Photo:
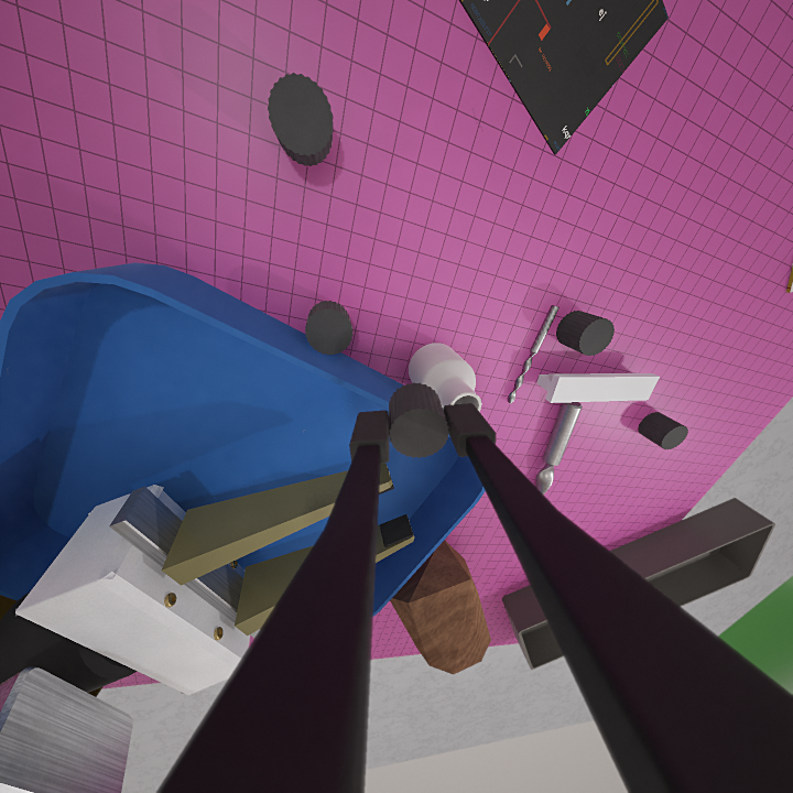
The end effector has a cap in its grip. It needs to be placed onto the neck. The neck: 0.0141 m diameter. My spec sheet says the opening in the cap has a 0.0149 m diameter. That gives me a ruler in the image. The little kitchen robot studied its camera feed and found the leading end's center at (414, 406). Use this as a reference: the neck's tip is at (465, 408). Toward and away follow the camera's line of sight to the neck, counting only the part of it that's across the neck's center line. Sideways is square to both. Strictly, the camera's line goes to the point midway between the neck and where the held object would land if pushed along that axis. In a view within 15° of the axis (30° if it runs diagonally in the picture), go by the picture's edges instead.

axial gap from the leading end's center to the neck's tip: 5 mm
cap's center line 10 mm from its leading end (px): (417, 421)
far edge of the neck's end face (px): (472, 419)
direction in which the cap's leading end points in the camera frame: [-0.03, -0.48, 0.88]
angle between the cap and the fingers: 11 degrees
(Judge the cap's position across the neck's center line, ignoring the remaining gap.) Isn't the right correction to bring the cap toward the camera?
No
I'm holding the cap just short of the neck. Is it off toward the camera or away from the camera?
It's off toward the camera.
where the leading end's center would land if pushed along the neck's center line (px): (411, 399)
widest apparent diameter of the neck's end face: 35 px
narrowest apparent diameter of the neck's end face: 28 px
